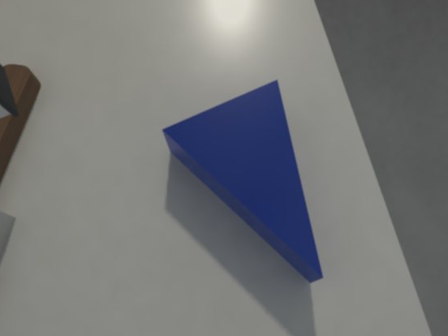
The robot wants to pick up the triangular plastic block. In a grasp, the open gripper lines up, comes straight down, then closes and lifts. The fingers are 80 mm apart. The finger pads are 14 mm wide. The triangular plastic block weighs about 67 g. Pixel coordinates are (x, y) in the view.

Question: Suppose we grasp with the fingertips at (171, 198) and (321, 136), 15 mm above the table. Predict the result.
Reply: It's held firmly, and lifts cleanly.
